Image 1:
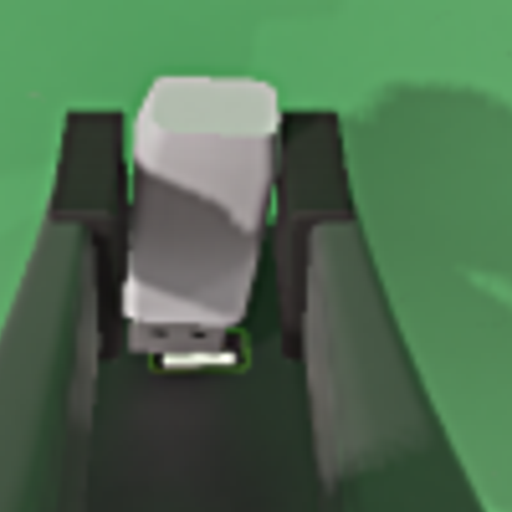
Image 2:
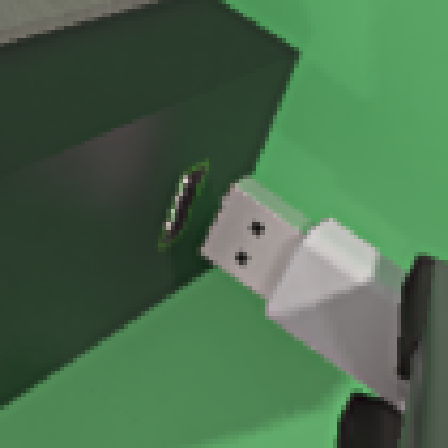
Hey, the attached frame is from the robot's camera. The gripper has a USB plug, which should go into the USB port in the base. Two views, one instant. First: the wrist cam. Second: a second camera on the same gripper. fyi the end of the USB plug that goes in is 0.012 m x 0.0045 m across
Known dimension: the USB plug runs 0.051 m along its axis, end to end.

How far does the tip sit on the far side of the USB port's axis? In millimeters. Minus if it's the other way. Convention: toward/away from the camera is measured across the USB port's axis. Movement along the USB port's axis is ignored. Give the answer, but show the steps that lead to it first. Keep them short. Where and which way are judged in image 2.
Image 2: tip at (223, 214), USB port at (183, 205)
Image 1: tip at (175, 339), USB port at (199, 350)
Let g be the gap along the axis, d the offset away from image 2's camera, and s the offset downward in image 2
s ≈ -2.1 mm
In image 2 it looks 5.0 mm out along the axis: 0.94 g + 0.35 d = 5.0
In image 1 it looks 1.2 mm out along the axis: 0.44 g + 0.8 d - 0.41 s = 1.2
Solving: g = 6.5 mm, d = -3.1 mm
So: -3.1
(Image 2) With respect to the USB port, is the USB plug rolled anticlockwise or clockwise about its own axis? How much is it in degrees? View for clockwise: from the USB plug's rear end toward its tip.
clockwise, 3 degrees
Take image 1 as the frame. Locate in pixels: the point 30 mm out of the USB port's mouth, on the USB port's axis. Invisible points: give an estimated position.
(209, 241)
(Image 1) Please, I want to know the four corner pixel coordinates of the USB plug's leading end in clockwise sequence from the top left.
(131, 322), (219, 326), (219, 355), (130, 352)
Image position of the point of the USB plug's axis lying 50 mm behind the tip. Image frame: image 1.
(213, 113)
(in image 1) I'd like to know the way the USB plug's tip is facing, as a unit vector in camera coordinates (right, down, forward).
[-0.10, 0.58, 0.81]
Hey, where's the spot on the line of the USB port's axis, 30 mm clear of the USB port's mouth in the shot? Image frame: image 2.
(360, 323)
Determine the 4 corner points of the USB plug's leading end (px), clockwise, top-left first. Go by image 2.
(231, 183), (248, 174), (215, 242), (198, 252)
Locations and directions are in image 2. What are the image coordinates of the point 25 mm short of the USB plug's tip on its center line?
(372, 319)
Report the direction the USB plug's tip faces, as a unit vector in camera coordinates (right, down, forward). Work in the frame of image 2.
[-0.82, -0.58, 0.04]
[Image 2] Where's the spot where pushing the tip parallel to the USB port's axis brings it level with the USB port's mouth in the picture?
(184, 188)
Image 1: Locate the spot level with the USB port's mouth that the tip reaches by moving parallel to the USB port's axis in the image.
(174, 359)
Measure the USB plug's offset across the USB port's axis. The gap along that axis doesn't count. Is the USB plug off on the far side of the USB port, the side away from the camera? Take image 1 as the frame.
No
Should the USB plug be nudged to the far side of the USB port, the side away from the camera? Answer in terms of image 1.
Yes
